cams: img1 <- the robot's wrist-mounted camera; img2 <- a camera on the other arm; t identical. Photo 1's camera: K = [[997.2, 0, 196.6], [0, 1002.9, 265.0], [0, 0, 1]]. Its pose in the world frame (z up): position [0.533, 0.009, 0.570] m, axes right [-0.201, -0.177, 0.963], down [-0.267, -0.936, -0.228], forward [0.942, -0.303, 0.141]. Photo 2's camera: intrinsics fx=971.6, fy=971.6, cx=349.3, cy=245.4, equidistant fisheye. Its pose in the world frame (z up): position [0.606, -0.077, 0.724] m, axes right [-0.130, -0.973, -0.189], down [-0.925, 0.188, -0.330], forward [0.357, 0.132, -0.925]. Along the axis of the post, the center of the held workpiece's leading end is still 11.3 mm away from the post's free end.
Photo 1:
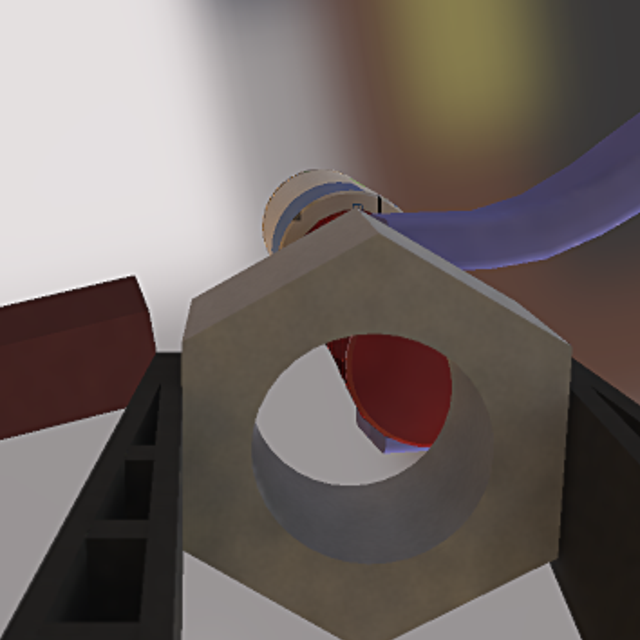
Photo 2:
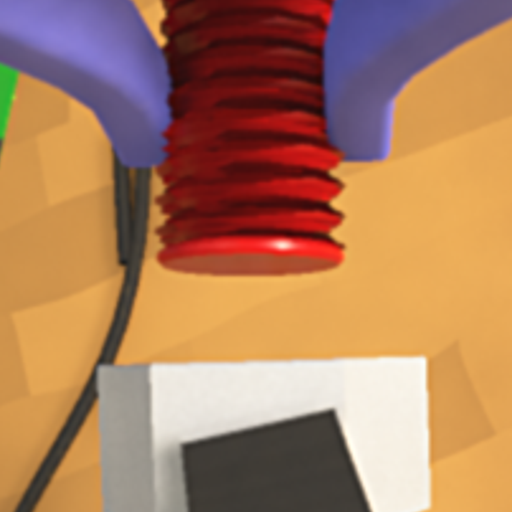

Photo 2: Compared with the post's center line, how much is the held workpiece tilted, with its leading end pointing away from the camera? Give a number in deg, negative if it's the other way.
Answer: -1.5
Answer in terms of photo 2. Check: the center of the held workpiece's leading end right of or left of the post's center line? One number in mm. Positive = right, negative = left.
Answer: +1
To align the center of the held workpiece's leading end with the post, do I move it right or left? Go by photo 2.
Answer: Left
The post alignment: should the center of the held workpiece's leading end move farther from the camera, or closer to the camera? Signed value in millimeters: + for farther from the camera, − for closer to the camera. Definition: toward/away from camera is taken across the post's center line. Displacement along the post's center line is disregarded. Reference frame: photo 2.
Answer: -12
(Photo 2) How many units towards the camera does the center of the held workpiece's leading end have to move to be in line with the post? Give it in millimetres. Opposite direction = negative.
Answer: +12
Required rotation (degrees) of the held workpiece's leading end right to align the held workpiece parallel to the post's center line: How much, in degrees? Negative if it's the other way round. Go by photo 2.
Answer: +1.0
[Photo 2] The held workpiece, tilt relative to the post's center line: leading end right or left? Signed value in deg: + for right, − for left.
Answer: -1.0
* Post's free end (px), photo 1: (433, 365)
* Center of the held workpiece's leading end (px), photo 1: (350, 390)
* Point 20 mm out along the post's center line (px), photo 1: (472, 412)
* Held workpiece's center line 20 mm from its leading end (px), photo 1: (371, 449)
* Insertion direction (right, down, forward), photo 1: [0.02, -0.16, 0.99]
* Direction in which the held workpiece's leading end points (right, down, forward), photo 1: [0.04, -0.18, 0.98]
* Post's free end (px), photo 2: (250, 266)
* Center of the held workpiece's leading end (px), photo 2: (259, 362)
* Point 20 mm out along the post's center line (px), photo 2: (252, 430)
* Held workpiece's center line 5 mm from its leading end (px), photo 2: (260, 399)
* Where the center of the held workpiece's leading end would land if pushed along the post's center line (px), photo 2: (258, 278)
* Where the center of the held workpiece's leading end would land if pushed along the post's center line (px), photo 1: (338, 365)
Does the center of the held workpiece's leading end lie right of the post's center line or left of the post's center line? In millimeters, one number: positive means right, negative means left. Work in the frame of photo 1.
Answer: -13
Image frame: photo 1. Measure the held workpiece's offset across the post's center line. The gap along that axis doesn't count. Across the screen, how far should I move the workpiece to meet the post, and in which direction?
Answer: 13 mm to the right
